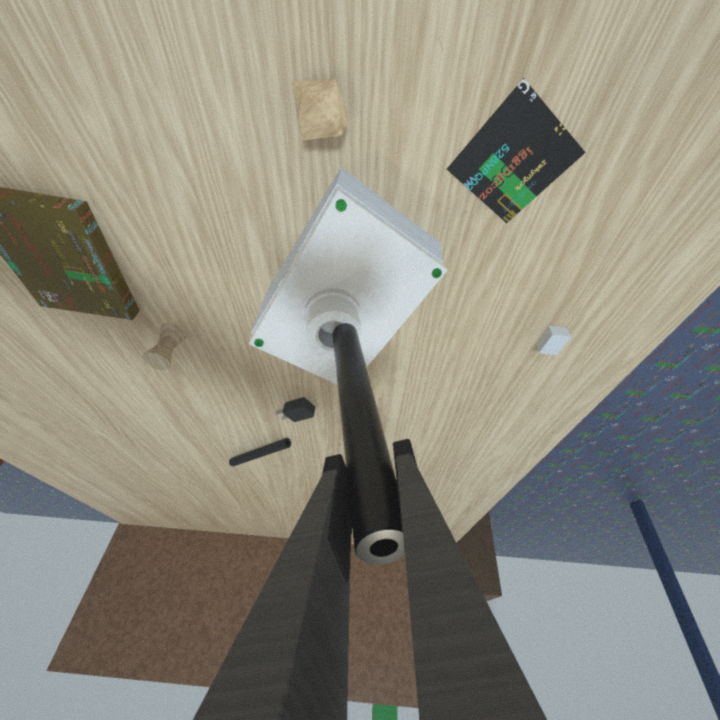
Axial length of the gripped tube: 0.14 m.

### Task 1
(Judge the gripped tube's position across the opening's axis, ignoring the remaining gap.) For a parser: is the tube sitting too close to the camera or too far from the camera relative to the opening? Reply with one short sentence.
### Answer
It is too close to the camera.
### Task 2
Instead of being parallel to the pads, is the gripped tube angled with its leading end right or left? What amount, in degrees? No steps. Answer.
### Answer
left, 6°
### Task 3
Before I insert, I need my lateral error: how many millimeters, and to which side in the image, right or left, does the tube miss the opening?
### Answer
7.0 mm, right
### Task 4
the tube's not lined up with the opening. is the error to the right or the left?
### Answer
to the right
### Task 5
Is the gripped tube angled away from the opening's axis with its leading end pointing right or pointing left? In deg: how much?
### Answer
left, 2°
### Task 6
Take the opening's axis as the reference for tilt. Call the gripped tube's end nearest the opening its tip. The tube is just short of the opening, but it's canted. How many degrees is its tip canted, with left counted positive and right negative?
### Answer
+2°
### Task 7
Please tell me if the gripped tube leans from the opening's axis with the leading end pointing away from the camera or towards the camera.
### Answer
away
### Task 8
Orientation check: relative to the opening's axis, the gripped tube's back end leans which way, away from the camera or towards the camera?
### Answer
towards
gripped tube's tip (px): [345, 334]
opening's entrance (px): [334, 336]
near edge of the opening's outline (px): [332, 323]
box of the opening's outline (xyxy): [318, 323, 349, 349]
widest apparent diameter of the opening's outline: 31 px
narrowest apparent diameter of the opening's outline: 26 px
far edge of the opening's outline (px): [335, 349]
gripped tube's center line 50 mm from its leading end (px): [352, 375]
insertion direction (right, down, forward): [-0.09, -0.60, 0.80]
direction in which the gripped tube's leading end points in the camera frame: [-0.11, -0.48, 0.87]
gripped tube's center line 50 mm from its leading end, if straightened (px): [350, 387]
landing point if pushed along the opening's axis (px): [344, 332]
